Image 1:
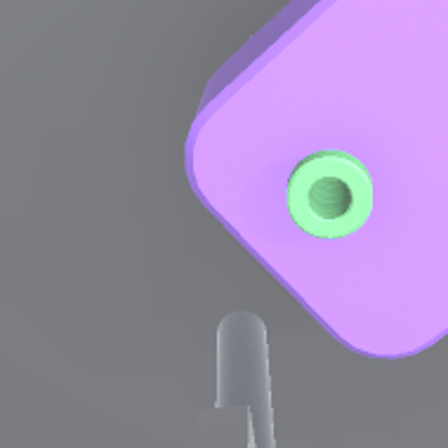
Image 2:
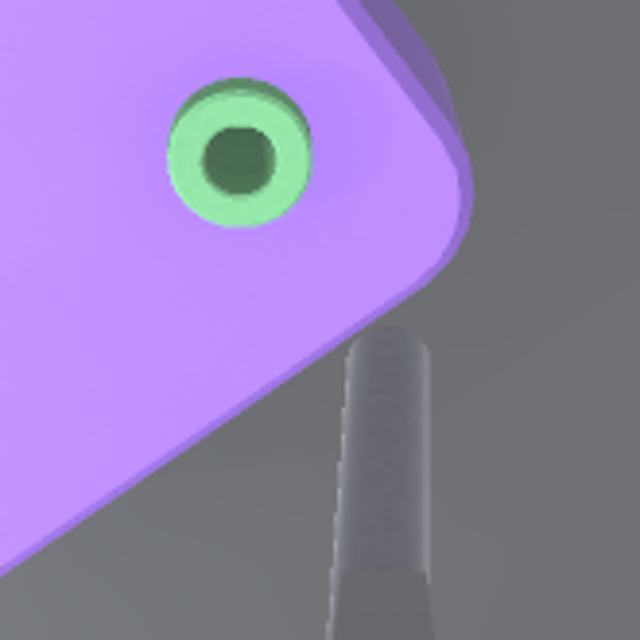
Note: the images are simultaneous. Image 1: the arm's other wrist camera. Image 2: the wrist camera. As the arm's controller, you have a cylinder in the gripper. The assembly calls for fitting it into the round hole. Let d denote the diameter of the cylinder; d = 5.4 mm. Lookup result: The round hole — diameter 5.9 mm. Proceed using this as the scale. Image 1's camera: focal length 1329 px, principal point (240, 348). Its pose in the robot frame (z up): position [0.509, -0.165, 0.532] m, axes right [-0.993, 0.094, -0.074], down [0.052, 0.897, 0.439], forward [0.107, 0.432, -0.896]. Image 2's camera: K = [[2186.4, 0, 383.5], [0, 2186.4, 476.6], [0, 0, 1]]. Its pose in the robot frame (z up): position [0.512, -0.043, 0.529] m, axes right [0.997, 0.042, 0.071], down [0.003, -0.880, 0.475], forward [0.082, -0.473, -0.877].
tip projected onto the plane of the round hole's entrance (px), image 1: (262, 209)
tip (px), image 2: (388, 361)
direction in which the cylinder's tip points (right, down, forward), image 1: [-0.01, -0.39, 0.92]

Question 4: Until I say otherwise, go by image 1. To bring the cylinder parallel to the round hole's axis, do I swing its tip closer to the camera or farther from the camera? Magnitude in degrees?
4° closer
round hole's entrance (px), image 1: (329, 199)
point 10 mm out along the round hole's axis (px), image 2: (242, 206)

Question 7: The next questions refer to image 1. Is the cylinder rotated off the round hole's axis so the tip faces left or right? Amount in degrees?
5° left
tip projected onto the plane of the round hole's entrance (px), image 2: (353, 153)
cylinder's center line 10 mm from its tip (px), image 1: (242, 369)
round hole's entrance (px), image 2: (240, 161)
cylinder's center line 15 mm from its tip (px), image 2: (384, 480)
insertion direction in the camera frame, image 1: [0.07, -0.44, 0.90]
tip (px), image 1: (241, 333)
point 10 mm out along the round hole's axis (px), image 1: (328, 225)

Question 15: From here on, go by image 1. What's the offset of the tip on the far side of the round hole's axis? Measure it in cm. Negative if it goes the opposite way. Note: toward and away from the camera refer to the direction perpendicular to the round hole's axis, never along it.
0.24

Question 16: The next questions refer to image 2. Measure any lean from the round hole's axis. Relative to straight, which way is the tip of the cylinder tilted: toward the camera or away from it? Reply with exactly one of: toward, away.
toward

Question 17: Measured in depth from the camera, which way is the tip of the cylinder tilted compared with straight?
Toward the camera
